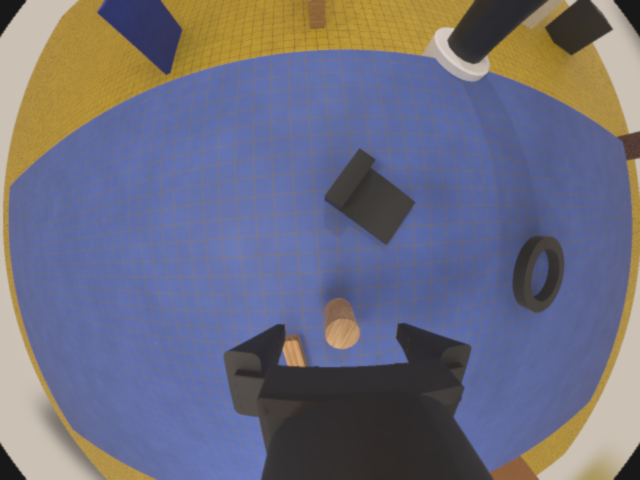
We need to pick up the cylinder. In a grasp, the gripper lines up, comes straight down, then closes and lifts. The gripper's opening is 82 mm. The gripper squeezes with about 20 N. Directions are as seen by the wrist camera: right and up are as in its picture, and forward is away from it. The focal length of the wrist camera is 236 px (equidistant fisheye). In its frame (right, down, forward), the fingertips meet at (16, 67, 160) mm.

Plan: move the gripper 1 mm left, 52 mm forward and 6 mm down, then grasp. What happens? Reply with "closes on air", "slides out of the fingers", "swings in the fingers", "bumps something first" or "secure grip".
secure grip

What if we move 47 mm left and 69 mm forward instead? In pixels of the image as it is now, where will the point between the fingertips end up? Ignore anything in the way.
(288, 306)

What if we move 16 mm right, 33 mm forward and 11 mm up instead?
(357, 305)
